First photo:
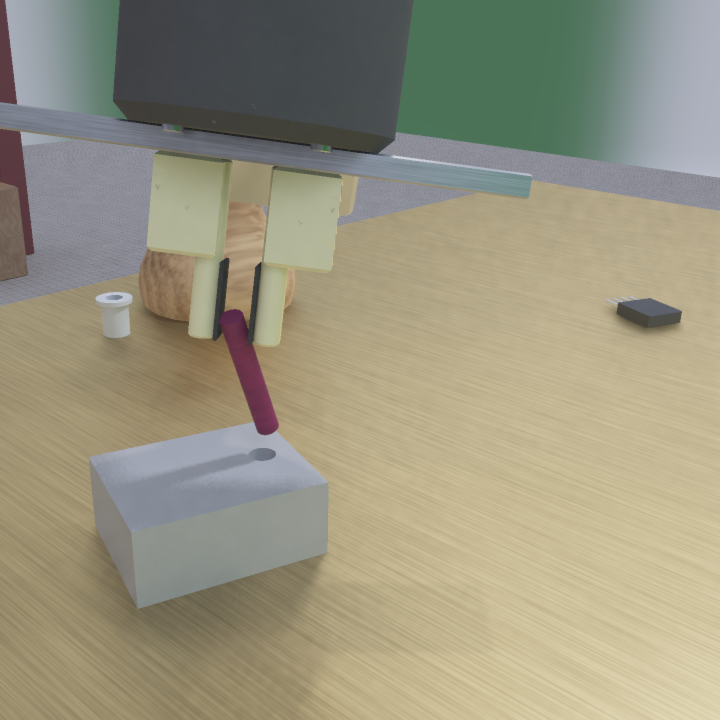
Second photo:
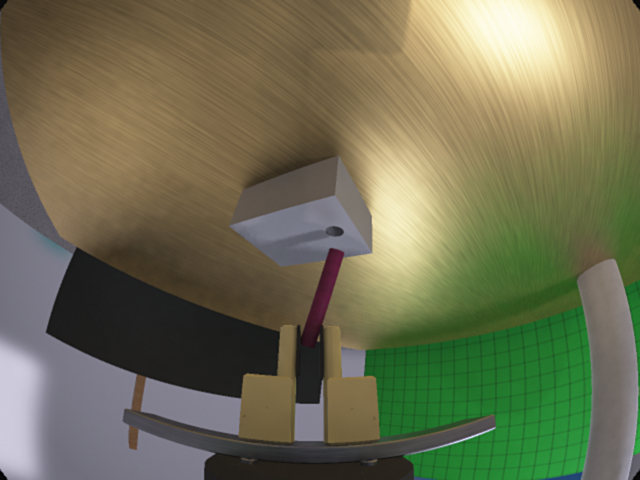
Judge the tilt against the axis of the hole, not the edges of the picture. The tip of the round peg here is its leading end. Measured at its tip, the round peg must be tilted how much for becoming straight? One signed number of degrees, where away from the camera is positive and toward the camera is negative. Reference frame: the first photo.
-17°
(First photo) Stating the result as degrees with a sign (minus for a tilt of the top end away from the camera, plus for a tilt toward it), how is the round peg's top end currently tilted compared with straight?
+17°
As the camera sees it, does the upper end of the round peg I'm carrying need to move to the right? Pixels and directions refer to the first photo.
Yes
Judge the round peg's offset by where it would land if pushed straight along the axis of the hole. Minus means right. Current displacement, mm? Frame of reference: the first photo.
-1.6 mm
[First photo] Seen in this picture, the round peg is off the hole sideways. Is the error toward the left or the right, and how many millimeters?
Toward the right, 1.6 mm
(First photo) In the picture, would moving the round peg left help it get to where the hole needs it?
Yes
